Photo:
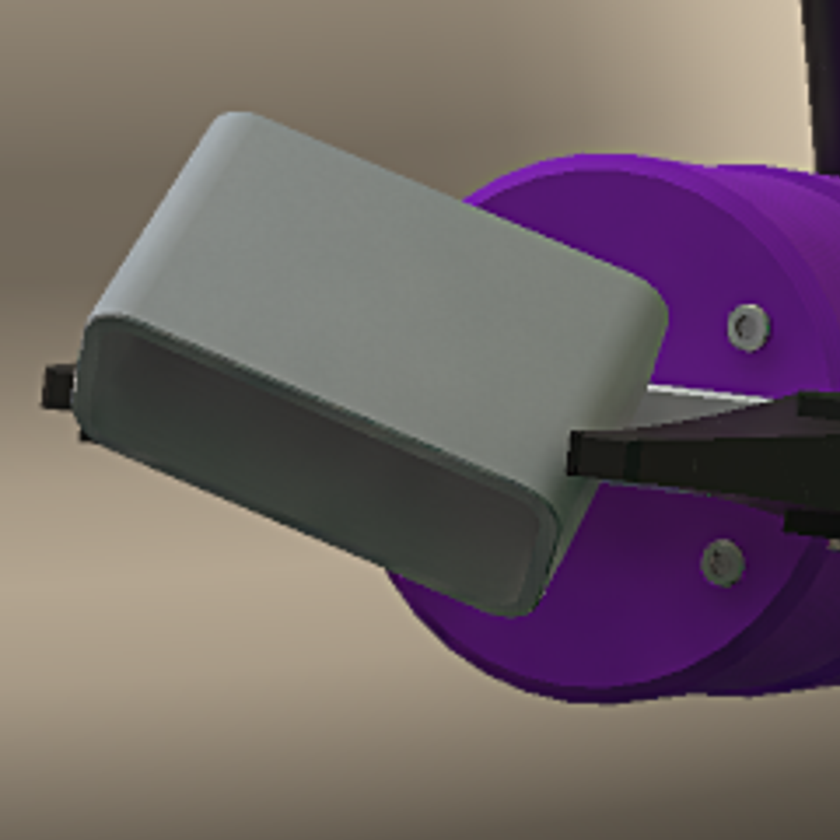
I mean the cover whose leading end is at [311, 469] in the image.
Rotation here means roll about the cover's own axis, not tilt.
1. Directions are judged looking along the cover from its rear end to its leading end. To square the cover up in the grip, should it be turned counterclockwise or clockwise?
Clockwise
